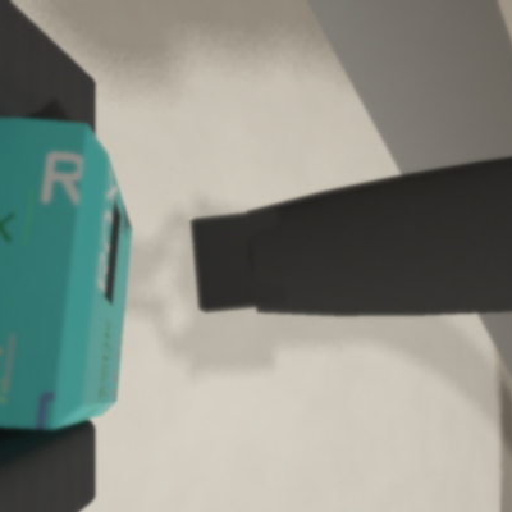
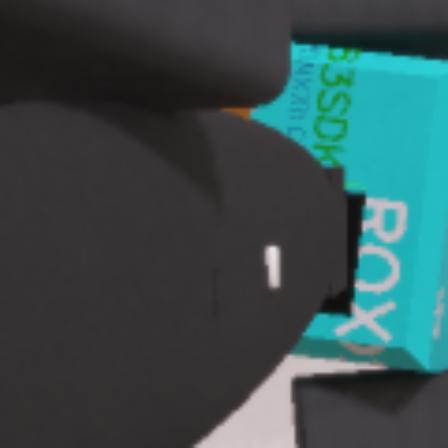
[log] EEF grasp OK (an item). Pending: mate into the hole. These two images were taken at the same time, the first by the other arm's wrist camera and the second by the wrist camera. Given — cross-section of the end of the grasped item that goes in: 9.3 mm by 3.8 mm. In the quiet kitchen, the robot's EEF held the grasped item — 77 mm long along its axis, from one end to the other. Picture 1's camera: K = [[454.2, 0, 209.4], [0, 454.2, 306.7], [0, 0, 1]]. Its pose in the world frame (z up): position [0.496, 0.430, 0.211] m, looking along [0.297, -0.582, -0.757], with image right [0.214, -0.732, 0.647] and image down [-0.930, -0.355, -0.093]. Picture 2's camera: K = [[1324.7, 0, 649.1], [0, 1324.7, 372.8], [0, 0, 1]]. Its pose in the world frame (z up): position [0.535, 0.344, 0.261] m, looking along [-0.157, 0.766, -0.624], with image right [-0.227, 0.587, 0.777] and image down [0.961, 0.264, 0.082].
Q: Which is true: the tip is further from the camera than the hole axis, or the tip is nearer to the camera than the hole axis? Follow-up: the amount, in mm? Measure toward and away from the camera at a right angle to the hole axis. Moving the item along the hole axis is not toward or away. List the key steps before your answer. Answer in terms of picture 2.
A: Picture 2: tip at (322, 226), hole at (329, 251)
Picture 1: tip at (196, 267), hole at (113, 253)
Let g be the gap along the axis, d the offset away from picture 2's camera, and s the offset downward in picture 2
s ≈ -1.8 mm
In picture 2 it looks 1.0 mm out along the axis: 0.27 g + 0.96 d + 0.03 s = 1.0
In picture 1 it looks 8.4 mm out along the axis: 0.99 g + 0.15 d + 0.08 s = 8.4
Solving: g = 8.8 mm, d = -1.4 mm
=> nearer, 1.4 mm
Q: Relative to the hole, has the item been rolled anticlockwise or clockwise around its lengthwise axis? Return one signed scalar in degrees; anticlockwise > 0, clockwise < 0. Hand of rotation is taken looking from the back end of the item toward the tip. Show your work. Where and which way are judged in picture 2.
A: Across its tip, its midline runs from (321, 169) to (324, 282)
Matched to the hole, that would run from (327, 169) to (318, 282)
So it's rolled about 6° anticlockwise
=> 6
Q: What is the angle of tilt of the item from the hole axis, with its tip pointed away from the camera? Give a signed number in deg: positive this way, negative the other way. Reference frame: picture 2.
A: 9
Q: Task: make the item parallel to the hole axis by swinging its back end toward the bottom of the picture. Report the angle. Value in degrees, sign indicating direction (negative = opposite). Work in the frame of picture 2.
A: -6
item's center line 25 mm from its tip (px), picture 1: (444, 240)
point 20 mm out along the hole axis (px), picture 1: (298, 265)
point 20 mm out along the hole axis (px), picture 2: (253, 227)
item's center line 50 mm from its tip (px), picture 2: (140, 289)
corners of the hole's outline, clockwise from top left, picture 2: (307, 186), (366, 193), (351, 317), (292, 310)
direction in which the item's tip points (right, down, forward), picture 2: [-0.09, -0.16, 0.98]
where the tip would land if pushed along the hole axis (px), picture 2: (351, 237)
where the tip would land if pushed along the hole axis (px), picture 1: (109, 261)
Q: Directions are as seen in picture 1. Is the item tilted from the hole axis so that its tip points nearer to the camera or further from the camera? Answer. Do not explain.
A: further
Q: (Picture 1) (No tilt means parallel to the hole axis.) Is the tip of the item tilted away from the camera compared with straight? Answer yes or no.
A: yes
